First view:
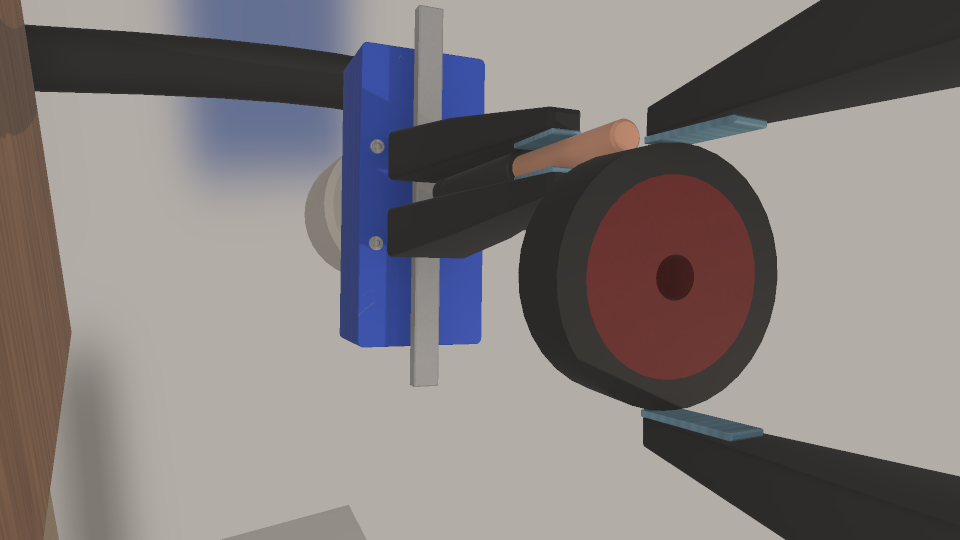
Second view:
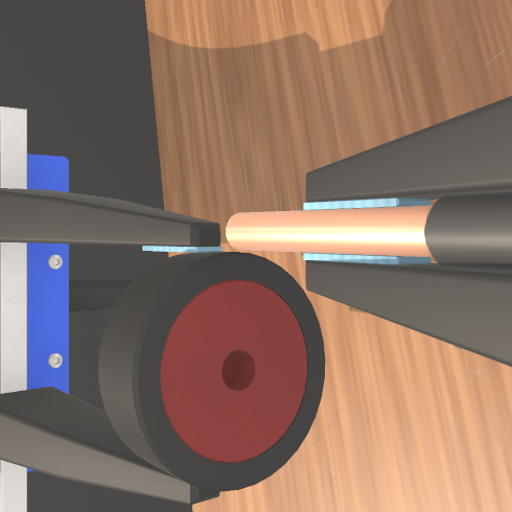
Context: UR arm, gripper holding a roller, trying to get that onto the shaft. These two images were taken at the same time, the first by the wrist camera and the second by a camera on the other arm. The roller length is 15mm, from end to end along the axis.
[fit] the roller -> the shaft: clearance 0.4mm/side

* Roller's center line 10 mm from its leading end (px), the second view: (209, 363)

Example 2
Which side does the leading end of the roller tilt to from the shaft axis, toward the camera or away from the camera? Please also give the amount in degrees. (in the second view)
Toward, 1°
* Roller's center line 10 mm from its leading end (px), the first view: (657, 276)
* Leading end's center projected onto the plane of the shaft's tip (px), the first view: (620, 273)
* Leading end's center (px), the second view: (238, 370)
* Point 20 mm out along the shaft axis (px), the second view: (181, 231)
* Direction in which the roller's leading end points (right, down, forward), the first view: [-0.37, -0.04, 0.93]
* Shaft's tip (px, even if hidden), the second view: (238, 231)
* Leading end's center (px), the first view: (624, 273)

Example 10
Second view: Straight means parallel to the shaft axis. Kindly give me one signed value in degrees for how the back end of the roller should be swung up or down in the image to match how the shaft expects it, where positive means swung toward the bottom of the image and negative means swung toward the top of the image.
-2°

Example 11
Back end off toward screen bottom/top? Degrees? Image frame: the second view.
Toward screen bottom, 2°
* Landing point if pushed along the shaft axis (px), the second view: (243, 371)

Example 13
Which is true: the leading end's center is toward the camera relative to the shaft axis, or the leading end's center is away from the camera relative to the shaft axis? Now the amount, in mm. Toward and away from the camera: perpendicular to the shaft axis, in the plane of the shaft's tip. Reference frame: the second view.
Away, 5.6 mm
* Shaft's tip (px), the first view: (626, 136)
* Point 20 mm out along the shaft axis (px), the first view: (698, 113)
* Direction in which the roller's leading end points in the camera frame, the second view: [0.47, -0.04, -0.88]

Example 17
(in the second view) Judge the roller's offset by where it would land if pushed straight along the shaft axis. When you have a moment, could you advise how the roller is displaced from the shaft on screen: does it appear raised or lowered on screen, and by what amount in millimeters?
Lowered, 26.4 mm

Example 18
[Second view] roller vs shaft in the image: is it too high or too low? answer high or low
low
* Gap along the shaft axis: 1.5 mm

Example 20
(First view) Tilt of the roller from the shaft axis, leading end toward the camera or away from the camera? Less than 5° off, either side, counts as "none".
none
